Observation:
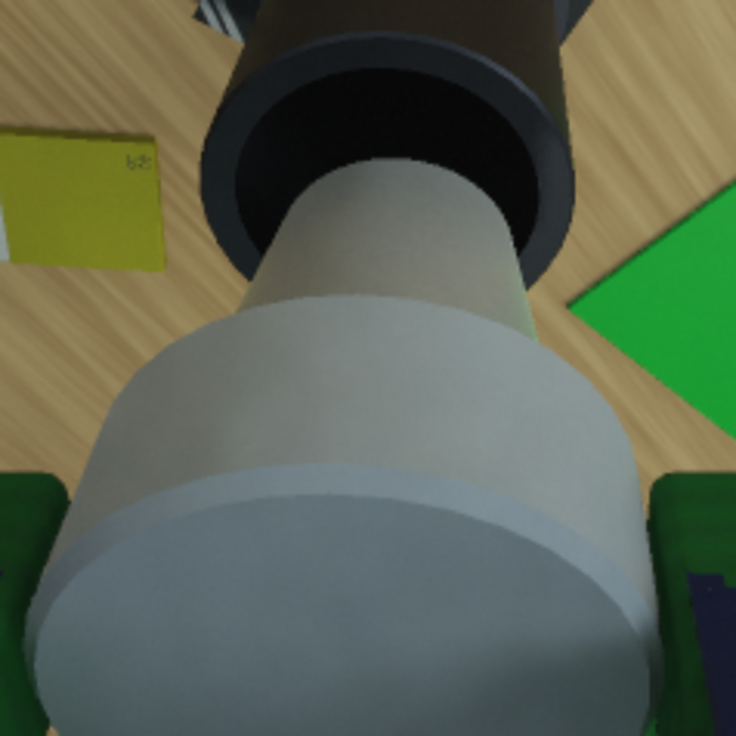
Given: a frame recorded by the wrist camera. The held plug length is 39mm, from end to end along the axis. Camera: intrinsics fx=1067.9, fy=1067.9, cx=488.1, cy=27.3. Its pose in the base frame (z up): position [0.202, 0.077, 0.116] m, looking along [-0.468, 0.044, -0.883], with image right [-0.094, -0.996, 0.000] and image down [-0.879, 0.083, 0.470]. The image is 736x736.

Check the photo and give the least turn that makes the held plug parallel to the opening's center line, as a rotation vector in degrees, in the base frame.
[0, 0, 0]
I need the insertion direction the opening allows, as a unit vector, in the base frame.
[0.00, 0.00, -1.00]
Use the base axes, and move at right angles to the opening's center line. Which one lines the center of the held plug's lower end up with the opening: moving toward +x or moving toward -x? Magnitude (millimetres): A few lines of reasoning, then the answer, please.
Move to the right ≈ -1.4 mm, along [-0.23, -0.97, 0.00]
Move further from the camera ≈ -5.0 mm, along [-0.97, 0.23, 0.00]
x: -1.4 × -0.23 + -5.0 × -0.97 = 5.2 mm
=> +x, 5.2 mm
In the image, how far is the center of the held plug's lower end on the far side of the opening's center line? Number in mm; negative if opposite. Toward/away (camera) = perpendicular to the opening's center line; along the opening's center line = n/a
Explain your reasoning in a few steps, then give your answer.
Leading end at (396, 255), opening at (387, 198)
Gap along the axis ≈ 1.4 mm
Pushed straight in, it lands at (397, 245)
Its miss has a component of 44.8 px further from the camera
Scale that way ≈ 8.87 px/mm
Offset = 44.8 / 8.87 = 5.1 mm
=> +5.1
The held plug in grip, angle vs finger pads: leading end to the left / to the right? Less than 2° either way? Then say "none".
none
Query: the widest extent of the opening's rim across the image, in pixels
304 px
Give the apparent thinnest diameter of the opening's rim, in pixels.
244 px
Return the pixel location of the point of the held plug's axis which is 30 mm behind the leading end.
(361, 559)
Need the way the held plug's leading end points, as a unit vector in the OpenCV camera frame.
[0.00, -0.47, 0.88]
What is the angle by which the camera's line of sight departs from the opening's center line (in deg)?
37°
